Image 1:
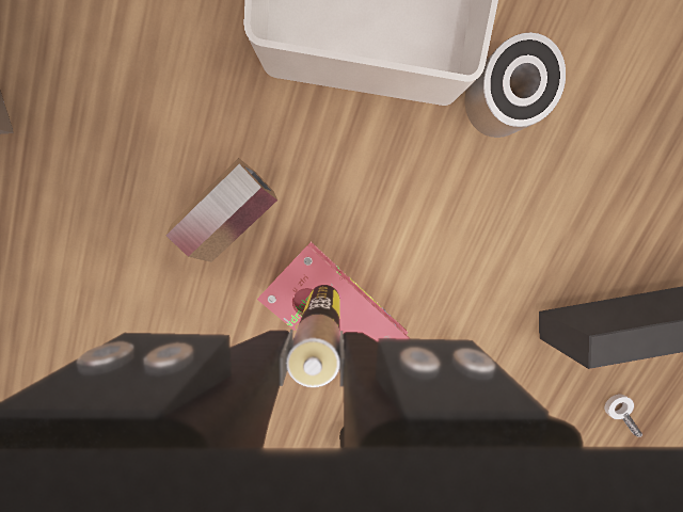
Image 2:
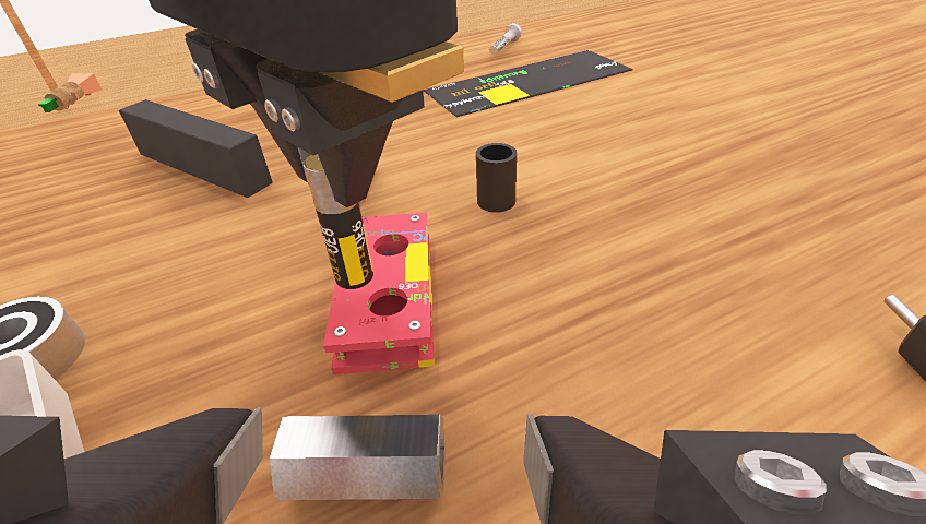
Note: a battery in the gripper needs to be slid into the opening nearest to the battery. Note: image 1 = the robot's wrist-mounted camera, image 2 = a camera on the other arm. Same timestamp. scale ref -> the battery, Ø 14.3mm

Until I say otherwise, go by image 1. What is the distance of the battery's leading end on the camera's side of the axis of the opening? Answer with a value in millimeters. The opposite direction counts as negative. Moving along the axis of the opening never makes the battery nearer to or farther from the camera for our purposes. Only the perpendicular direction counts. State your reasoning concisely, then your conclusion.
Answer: Image 1: leading end at (324, 299), opening at (307, 302)
Image 2: leading end at (354, 277), opening at (387, 301)
Let g be the gap along the axis, d the offset away from image 1's camera, and s the offset to the right in image 1
s ≈ 7.7 mm
In image 1 it looks -3.9 mm out along the axis: 0.37 g + 0.92 d - 0.07 s = -3.9
In image 2 it looks 11.5 mm out along the axis: 0.72 g + 0.22 d + 0.65 s = 11.5
Solving: g = 11.6 mm, d = -8.3 mm
Final answer: +8.3

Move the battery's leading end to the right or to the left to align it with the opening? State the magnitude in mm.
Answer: Left, 7.7 mm

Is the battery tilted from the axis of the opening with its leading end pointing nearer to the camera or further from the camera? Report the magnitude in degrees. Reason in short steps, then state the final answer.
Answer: Leading end at (324, 299)
50 mm back along its center line: (313, 364)
If it were straight, that would be at (314, 364)
The difference has a component of 0.0 px further from the camera
At about 3.43 px/mm, that's 0.0 / 3.43 = 0.0 mm
Its tail end leans asin(0.0 / 50) = 0° that way
Final answer: 0 deg
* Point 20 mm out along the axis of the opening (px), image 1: (301, 319)
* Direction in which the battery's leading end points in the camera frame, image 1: [-0.04, -0.19, 0.98]
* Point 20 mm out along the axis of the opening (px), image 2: (379, 262)
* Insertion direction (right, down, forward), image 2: [0.04, 0.76, 0.65]
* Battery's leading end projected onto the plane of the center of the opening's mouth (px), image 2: (360, 298)
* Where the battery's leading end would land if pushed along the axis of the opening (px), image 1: (325, 291)
